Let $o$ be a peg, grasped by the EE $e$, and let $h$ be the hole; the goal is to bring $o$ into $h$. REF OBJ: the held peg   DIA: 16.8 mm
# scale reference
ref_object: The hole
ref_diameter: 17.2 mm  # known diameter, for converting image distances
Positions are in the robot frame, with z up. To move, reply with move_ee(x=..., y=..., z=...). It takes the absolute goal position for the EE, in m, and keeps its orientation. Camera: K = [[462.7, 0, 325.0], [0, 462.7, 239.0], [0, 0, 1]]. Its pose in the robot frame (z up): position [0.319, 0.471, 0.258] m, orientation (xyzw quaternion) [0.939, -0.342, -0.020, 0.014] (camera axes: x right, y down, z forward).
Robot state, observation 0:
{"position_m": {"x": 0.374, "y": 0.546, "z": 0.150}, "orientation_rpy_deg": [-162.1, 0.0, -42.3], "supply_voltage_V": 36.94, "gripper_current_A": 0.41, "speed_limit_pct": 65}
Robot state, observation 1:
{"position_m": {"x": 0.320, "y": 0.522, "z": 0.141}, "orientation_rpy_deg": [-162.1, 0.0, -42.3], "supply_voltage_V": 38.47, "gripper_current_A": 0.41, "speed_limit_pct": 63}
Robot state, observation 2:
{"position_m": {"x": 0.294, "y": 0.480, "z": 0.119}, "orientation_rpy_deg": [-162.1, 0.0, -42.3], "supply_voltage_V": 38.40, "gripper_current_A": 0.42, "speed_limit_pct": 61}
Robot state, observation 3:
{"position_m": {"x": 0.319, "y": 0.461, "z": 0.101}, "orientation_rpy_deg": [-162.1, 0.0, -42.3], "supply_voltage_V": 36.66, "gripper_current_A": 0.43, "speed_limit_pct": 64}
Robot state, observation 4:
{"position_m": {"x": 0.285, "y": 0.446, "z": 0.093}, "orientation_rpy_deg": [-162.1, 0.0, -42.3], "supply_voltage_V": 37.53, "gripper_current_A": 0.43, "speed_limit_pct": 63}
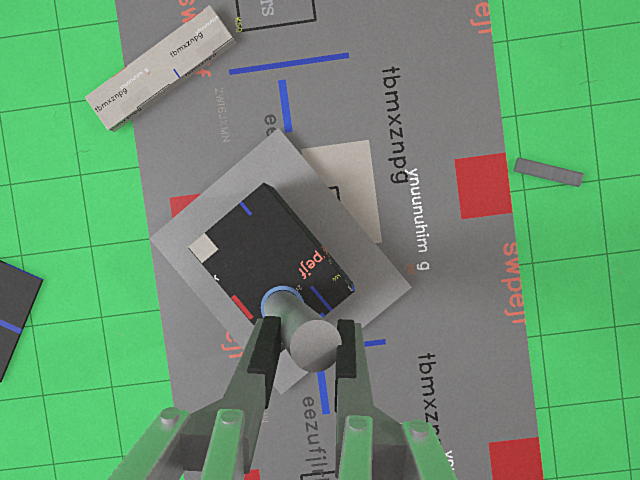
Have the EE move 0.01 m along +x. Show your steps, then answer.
Now at {"x": 0.285, "y": 0.446, "z": 0.093}
Move by {"x": 0.010, "y": 0.000, "z": 0.000}
x: 0.285 + 0.010 = 0.295
y: 0.446 + 0.000 = 0.446
z: 0.093 + 0.000 = 0.093
Final answer: move_ee(x=0.295, y=0.446, z=0.093)
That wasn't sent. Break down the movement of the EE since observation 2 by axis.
{"x": -0.009, "y": -0.034, "z": -0.026}
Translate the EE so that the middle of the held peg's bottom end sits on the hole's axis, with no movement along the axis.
move_ee(x=0.285, y=0.446, z=0.093)
